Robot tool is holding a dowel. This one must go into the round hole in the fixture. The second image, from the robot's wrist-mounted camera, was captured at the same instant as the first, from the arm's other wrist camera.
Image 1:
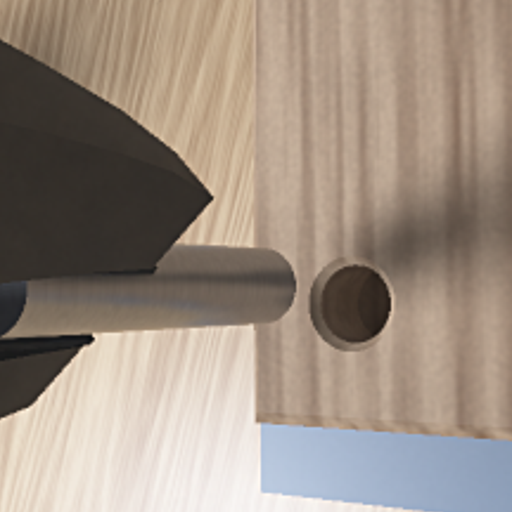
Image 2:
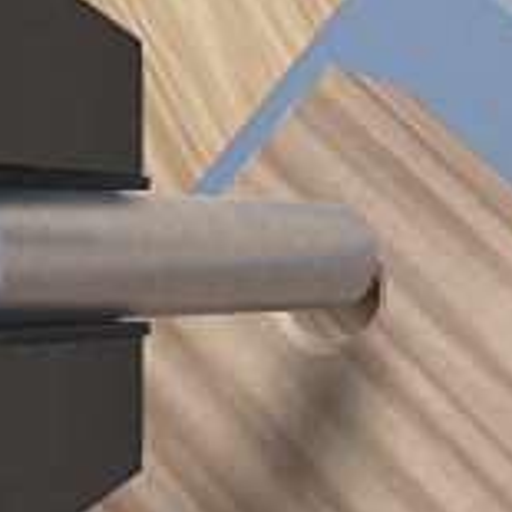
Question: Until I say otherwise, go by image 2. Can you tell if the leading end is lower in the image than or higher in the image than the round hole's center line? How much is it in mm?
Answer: Higher, 3 mm

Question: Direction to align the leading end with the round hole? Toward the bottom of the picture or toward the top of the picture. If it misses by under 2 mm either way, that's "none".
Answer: Down

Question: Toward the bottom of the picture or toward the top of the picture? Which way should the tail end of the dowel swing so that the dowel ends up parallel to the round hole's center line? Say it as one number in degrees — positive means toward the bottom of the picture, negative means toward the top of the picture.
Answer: -3

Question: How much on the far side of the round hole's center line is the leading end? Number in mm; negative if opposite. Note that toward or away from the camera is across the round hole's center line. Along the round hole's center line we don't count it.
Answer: -4

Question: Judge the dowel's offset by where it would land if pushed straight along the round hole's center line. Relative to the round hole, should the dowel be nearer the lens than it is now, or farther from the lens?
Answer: Farther

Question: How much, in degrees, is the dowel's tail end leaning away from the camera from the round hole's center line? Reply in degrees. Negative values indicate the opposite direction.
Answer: 4
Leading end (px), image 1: [261, 286]
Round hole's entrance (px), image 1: [350, 303]
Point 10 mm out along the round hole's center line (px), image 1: [298, 303]
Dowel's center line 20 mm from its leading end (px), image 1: [145, 286]
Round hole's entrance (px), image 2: [326, 291]
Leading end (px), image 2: [330, 255]
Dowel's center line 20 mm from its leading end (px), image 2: [168, 255]
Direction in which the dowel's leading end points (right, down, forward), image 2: [0.59, 0.00, 0.81]
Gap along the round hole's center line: 9 mm
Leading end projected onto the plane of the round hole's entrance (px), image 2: [381, 261]
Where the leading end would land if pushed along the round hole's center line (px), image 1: [310, 287]

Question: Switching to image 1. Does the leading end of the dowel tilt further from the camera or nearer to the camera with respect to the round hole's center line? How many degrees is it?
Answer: Further, 5°

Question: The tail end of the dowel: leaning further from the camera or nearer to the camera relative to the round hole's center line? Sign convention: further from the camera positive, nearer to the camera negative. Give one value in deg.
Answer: -5
